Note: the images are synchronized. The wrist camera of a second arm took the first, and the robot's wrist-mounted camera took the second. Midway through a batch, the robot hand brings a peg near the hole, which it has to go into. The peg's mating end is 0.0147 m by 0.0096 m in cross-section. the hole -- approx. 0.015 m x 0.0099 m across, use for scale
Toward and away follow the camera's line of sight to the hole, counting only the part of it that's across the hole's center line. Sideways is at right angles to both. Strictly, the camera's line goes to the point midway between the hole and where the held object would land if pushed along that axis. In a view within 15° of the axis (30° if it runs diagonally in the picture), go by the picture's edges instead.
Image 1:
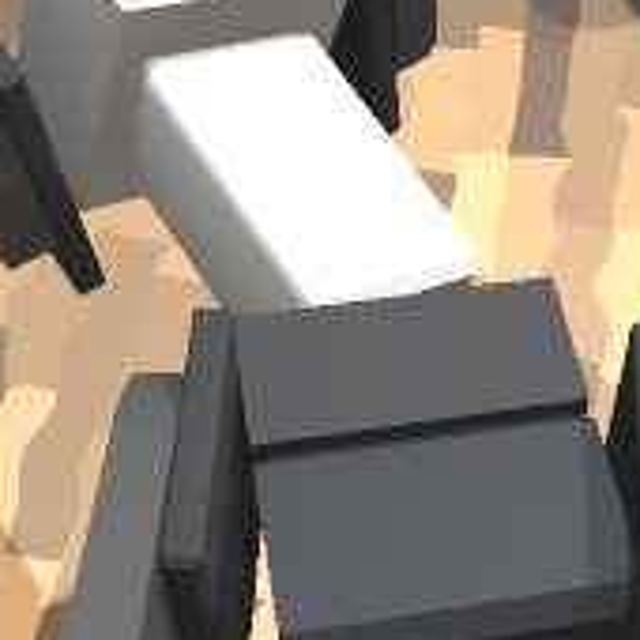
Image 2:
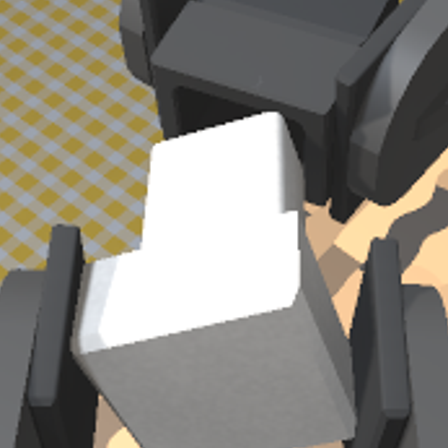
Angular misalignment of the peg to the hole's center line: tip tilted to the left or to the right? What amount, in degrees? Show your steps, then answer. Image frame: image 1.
Tip at [386, 331]
30 mm back along its center line: [164, 24]
If it were straight, that would be at [322, 38]
The difference has a component of 146.6 px to the left
At about 13.11 px/mm, that's 146.6 / 13.11 = 11.2 mm
Its back end leans asin(11.2 / 30) = 22° that way, so its tip points to the right
Final answer: 22 degrees right

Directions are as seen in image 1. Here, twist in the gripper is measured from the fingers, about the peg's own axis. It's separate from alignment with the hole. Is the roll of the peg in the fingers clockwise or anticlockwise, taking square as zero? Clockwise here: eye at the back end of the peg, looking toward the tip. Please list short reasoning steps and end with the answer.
Across its tip, its midline runs from [310, 357] to [456, 307]
Square in the fingers, that would run from [306, 377] to [463, 288]
So it's rolled about 21° anticlockwise
Final answer: Anticlockwise

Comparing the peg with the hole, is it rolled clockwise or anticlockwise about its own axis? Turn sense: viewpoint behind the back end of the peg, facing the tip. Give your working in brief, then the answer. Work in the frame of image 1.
Across its tip, its midline runs from [310, 357] to [456, 307]
Matched to the hole, that would run from [306, 374] to [463, 290]
So it's rolled about 19° anticlockwise
Final answer: Anticlockwise

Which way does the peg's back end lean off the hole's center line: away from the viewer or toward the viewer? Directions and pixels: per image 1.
Toward
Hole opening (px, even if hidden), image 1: [393, 366]
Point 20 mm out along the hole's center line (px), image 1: [348, 155]
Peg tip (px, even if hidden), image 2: [228, 157]
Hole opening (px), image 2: [239, 138]
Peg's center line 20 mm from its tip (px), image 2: [224, 289]
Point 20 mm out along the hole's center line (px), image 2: [159, 276]
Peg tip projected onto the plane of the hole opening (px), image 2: [239, 137]
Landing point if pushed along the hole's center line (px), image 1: [393, 366]

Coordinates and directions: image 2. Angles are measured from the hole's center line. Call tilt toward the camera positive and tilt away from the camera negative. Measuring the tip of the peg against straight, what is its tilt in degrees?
-19°

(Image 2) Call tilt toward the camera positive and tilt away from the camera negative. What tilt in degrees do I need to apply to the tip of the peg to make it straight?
+19°
